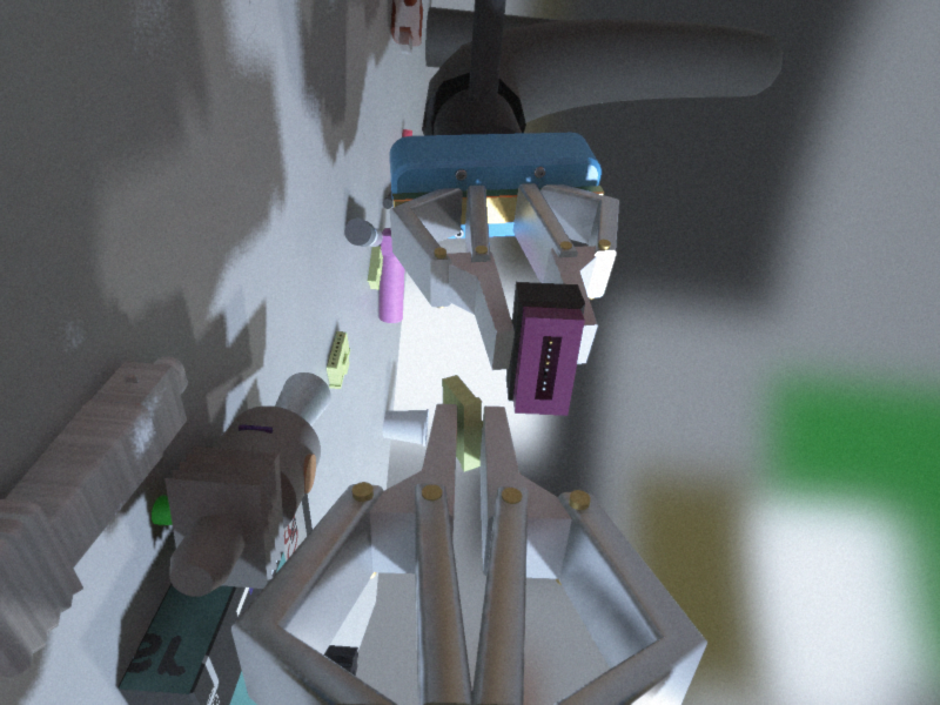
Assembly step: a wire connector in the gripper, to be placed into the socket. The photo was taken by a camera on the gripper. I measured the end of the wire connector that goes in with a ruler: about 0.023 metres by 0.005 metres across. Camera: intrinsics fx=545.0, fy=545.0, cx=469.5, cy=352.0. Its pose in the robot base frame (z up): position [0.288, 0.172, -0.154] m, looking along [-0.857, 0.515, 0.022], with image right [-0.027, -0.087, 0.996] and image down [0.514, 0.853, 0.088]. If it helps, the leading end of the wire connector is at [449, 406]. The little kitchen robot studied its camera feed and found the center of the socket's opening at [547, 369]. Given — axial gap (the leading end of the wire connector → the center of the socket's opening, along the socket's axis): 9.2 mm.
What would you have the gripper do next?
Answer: Tilt the wire connector's back end 26° left and 4° to the near side, pivoting on its leading end. Roll it 3° clockwise, as seen from its back end. Move the wire connector 31 mm right and 5 mm to the near side. Then push it straight in.
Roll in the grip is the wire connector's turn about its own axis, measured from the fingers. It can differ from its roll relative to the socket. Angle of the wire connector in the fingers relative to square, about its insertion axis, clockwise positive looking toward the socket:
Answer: -3°
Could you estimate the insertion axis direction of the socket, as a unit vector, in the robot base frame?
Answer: [-1.00, 0.00, -0.03]
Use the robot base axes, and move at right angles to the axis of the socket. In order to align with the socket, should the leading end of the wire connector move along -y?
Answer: yes
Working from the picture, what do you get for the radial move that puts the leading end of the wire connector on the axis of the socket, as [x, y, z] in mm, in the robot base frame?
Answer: [-0.8, -10.4, 29.9]
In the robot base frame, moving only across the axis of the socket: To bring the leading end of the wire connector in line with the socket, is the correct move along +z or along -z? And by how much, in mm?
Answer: 30 mm +z
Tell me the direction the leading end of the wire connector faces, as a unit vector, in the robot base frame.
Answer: [-0.88, 0.02, -0.47]
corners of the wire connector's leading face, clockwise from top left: [441, 378], [456, 373], [457, 433], [443, 437]
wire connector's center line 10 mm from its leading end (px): [463, 425]
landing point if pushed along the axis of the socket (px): [450, 389]
